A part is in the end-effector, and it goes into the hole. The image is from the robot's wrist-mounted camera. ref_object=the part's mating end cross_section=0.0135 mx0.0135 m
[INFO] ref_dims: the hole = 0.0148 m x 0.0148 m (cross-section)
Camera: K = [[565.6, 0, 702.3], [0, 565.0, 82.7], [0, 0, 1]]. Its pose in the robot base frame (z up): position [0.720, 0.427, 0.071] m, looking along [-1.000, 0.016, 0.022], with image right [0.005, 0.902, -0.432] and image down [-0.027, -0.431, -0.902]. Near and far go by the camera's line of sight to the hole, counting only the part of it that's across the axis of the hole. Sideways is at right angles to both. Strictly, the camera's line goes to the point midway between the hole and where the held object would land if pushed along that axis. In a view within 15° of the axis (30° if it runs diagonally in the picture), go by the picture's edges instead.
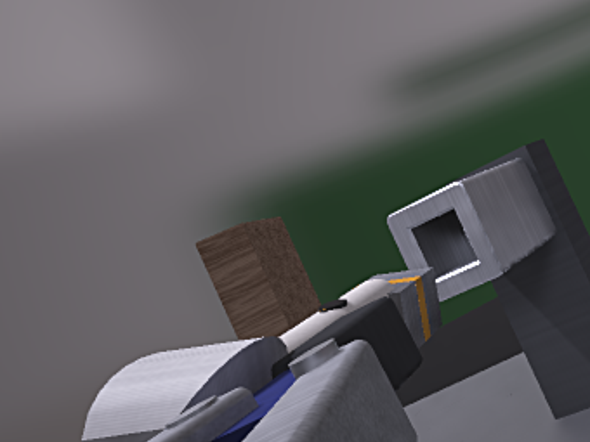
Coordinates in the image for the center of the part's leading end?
(419, 290)
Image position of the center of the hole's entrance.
(442, 245)
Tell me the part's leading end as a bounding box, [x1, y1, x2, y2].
[399, 271, 439, 310]
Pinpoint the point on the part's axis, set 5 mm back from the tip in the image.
(409, 299)
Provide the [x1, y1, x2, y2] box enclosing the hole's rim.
[408, 209, 476, 281]
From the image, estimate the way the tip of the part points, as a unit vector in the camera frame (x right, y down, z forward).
[-0.01, -0.03, 1.00]
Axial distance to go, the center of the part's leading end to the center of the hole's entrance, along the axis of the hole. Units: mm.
12 mm
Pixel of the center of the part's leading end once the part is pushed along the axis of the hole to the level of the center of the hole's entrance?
(452, 270)
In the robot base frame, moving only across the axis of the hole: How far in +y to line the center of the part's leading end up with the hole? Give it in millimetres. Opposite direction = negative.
0
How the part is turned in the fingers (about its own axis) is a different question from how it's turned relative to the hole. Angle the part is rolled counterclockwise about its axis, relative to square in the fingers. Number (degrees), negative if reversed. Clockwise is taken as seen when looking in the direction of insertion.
-18
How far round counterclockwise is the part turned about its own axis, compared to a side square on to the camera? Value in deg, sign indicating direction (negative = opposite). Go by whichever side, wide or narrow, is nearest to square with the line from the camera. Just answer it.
-31
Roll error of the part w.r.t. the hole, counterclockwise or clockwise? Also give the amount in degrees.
18° clockwise
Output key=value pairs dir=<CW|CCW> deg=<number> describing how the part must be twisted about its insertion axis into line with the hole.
dir=CCW deg=18
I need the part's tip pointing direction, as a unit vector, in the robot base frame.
[-1.00, 0.02, 0.05]
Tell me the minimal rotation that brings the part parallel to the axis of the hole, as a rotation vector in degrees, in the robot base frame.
[-1, -3, -14]
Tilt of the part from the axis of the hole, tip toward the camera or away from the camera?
Away
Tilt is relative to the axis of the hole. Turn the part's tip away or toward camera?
toward
